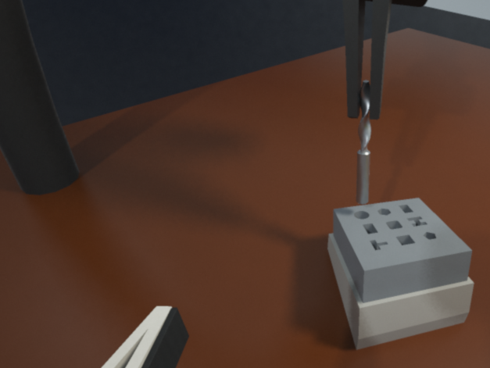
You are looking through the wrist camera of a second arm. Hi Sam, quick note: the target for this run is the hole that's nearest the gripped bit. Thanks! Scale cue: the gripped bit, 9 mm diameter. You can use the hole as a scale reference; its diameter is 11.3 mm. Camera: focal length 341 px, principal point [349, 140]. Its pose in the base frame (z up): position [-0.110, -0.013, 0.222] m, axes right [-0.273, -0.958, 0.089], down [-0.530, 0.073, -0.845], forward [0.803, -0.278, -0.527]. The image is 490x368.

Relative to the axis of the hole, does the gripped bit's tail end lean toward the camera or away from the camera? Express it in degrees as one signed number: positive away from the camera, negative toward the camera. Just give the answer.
0
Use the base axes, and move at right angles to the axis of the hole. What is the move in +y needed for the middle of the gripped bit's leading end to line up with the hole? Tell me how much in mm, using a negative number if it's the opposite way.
0
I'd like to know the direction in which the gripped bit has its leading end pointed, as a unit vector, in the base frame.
[-0.24, -0.01, -0.97]
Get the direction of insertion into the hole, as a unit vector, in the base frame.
[-0.24, 0.00, -0.97]
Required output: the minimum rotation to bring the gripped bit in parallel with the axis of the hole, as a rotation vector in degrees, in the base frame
[0, 0, 0]
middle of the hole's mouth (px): [361, 214]
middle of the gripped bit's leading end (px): [362, 201]
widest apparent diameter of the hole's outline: 15 px
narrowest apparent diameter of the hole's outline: 8 px
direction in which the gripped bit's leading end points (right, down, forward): [-0.02, 0.95, 0.32]
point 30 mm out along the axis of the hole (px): [363, 177]
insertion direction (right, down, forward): [-0.02, 0.95, 0.32]
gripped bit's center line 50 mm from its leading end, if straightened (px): [364, 136]
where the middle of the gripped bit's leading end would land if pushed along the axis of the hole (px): [361, 214]
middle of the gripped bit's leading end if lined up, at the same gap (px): [362, 201]
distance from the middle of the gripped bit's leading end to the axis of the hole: 0 mm
